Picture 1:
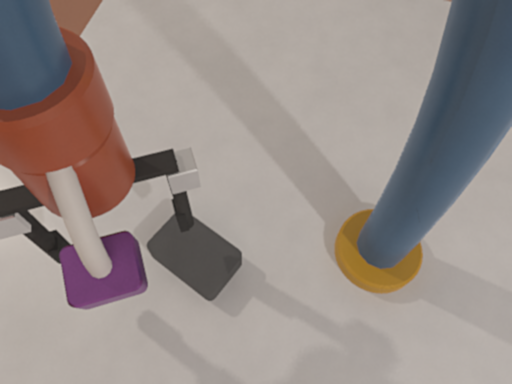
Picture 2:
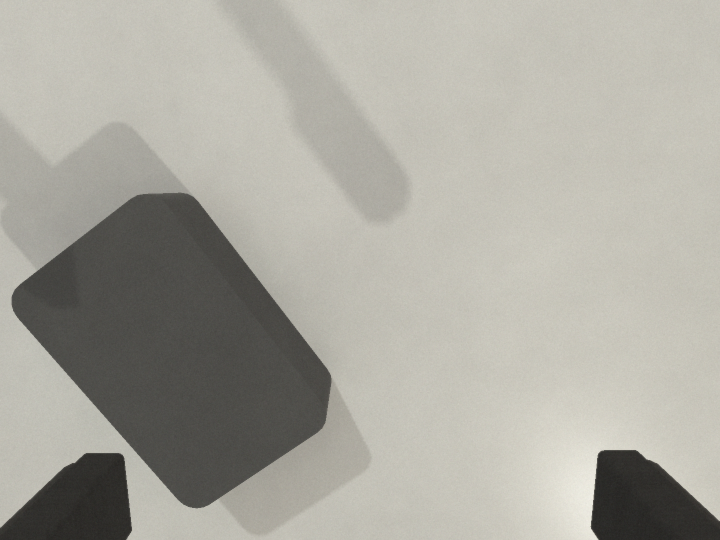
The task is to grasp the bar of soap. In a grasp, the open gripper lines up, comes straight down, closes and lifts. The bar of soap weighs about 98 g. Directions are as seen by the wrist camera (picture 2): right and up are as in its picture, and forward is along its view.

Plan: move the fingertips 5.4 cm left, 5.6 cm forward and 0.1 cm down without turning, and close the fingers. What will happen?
It's held firmly, and lifts cleanly.

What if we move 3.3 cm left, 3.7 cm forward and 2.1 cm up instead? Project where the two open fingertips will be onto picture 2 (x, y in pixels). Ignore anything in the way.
(80, 358) and (414, 356)

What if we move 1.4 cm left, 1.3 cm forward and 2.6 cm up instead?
(99, 356) and (507, 354)

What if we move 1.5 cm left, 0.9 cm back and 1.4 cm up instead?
(21, 443) and (535, 441)

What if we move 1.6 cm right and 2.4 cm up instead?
(205, 378) and (669, 375)

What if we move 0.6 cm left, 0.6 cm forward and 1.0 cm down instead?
(116, 525) and (550, 522)
